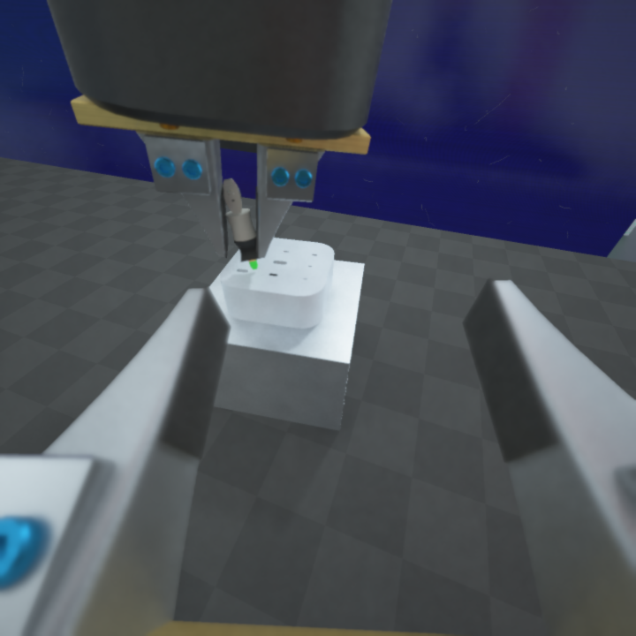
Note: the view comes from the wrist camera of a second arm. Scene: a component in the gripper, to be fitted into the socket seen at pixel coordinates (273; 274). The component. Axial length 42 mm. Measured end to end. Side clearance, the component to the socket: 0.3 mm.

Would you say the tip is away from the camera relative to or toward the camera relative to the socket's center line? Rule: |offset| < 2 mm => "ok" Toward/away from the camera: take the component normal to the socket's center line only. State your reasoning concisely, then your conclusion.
Tip at [255, 269], socket at [273, 274]
Gap along the axis ≈ 1.4 mm
Pushed straight in, it lands at [255, 271]
Its miss has a component of 4.8 px away from the camera
Scale that way ≈ 1.14 px/mm
Offset = 4.8 / 1.14 = 4.2 mm
Final answer: Away
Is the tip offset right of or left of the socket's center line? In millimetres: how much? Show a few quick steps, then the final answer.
Tip at [255, 269], socket at [273, 274]
Gap along the axis ≈ 1.4 mm
Pushed straight in, it lands at [255, 271]
Its miss has a component of 17.4 px left
Scale that way ≈ 2.09 px/mm
Offset = 17.4 / 2.09 = 8.3 mm
Final answer: Left, 8.3 mm
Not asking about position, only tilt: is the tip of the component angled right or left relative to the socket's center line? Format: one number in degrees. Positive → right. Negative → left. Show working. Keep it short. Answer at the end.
Tip at [255, 269]
30 mm back along its center line: [236, 208]
If it were straight, that would be at [246, 207]
The difference has a component of 10.2 px left
At about 2.45 px/mm, that's 10.2 / 2.45 = 4.2 mm
Its top leans asin(4.2 / 30) = 8° that way, so its tip points right
Final answer: 8
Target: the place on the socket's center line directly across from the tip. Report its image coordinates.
[273, 272]
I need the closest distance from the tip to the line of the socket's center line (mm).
9.3 mm
